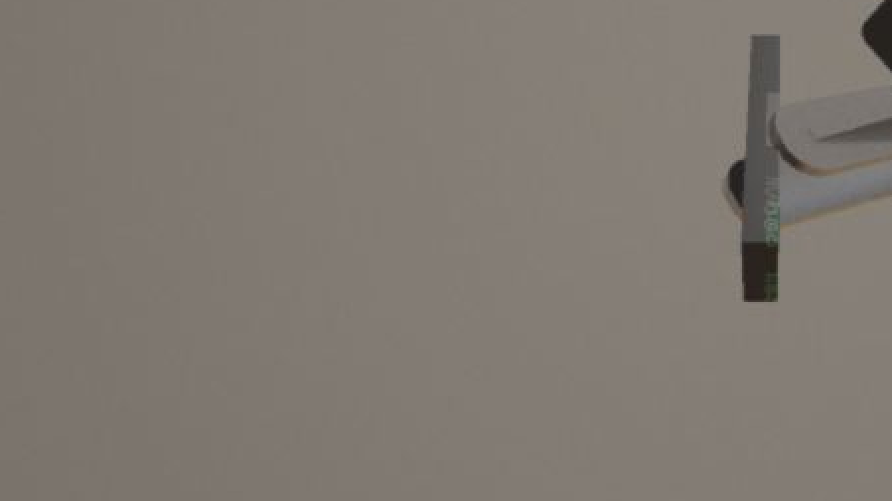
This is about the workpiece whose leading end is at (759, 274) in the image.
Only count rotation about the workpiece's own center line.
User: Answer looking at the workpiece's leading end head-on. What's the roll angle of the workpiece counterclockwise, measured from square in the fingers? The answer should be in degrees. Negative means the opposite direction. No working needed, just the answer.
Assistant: 31
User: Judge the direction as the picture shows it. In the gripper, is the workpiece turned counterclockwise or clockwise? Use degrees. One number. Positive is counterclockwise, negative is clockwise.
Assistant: 31
